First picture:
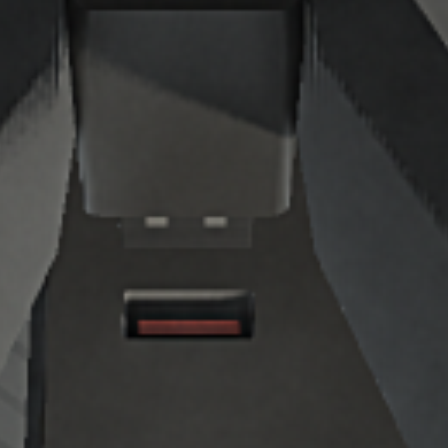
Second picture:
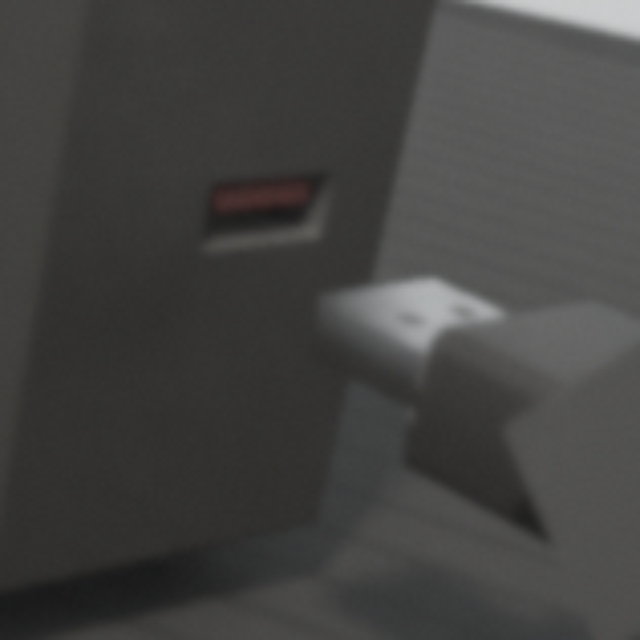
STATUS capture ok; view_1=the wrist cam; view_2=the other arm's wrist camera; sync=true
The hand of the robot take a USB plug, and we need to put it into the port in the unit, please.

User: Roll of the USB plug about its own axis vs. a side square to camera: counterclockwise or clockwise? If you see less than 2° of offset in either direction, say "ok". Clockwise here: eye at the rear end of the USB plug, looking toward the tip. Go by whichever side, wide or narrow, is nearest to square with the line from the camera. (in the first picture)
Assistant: ok
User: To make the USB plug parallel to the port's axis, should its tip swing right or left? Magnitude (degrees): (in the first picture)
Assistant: 0°
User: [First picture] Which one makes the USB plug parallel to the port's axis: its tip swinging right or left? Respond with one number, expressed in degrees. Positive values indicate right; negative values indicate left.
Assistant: 0
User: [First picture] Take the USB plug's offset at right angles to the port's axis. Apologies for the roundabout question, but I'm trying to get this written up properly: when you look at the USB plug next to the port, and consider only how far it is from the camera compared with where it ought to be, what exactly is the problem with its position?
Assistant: It's too far from the camera
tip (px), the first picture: [185, 227]
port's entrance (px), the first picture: [188, 315]
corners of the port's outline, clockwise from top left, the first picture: [123, 290], [254, 290], [254, 339], [122, 339]
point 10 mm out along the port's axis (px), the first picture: [188, 270]
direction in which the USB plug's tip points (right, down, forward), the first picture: [0.00, 0.56, 0.83]
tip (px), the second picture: [370, 316]
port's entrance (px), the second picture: [267, 211]
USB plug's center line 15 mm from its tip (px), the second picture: [531, 397]
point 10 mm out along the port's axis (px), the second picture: [366, 259]
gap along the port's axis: 1.1 cm
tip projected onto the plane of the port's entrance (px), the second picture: [260, 260]
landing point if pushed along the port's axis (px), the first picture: [185, 278]
